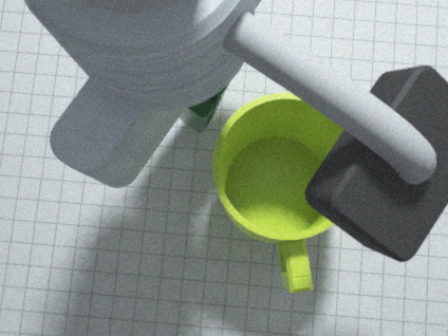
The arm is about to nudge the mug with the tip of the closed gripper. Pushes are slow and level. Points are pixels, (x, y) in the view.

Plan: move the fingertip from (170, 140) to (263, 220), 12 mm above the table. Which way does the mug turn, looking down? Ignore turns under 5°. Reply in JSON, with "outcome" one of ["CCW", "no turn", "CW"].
{"outcome": "CCW"}
